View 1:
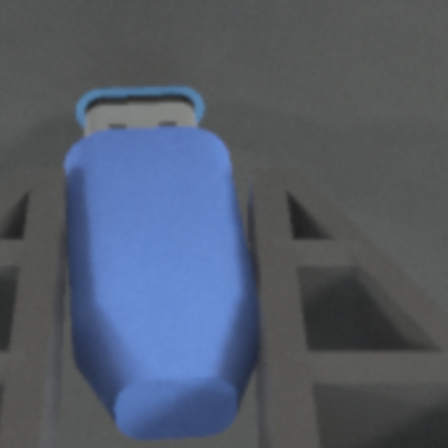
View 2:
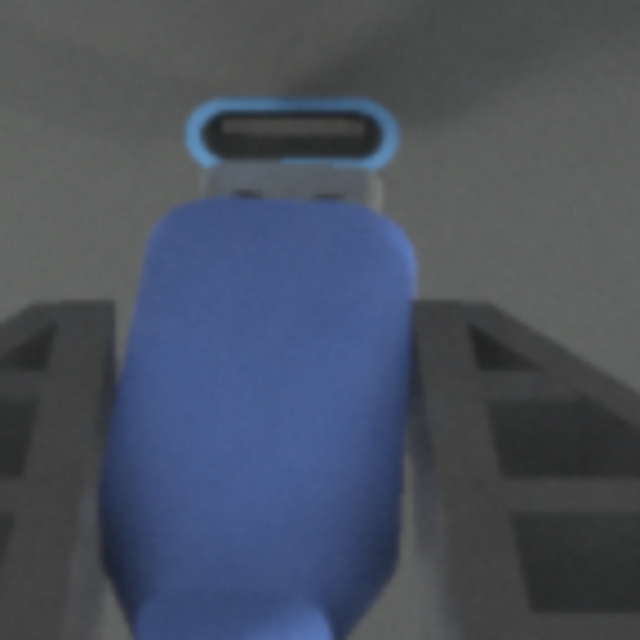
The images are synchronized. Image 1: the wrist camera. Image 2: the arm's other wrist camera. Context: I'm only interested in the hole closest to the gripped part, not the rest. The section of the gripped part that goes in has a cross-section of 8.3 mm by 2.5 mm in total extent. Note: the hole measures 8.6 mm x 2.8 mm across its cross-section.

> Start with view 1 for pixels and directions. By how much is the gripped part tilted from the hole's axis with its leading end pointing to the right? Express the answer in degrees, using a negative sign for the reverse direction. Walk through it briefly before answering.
Leading end at (139, 116)
30 mm back along its center line: (174, 396)
If it were straight, that would be at (154, 397)
The difference has a component of 20.5 px to the right
At about 17.01 px/mm, that's 20.5 / 17.01 = 1.2 mm
Its back end leans asin(1.2 / 30) = 2° that way, so its leading end points to the left
Answer: -2
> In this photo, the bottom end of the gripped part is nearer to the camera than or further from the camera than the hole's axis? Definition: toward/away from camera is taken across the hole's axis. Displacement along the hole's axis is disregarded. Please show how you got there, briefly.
View 1: leading end at (139, 116), hole at (140, 109)
View 2: leading end at (292, 182), hole at (292, 135)
Let g be the gap along the axis, d the offset away from view 1's camera, and s the offset to the right in view 1
s ≈ -0.1 mm
In view 1 it looks 0.5 mm out along the axis: 0.55 g + 0.84 d = 0.5
In view 2 it looks 2.2 mm out along the axis: 0.53 g - 0.85 d + 0.07 s = 2.2
Solving: g = 2.5 mm, d = -1.0 mm
Answer: Nearer
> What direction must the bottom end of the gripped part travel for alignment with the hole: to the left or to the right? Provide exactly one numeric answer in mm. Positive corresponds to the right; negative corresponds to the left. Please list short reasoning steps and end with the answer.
Leading end at (139, 116), hole at (140, 109)
Gap along the axis ≈ 2.5 mm
Pushed straight in, it lands at (138, 98)
Its miss has a component of 0.6 px to the left
Scale that way ≈ 12.95 px/mm
Offset = 0.6 / 12.95 = 0.0 mm
Answer: 0.0
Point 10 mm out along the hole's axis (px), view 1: (144, 186)
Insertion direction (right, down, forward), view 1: [-0.04, -0.50, 0.87]
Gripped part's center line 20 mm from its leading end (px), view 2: (257, 451)
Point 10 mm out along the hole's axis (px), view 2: (285, 256)
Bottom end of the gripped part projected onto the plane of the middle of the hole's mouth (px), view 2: (293, 154)
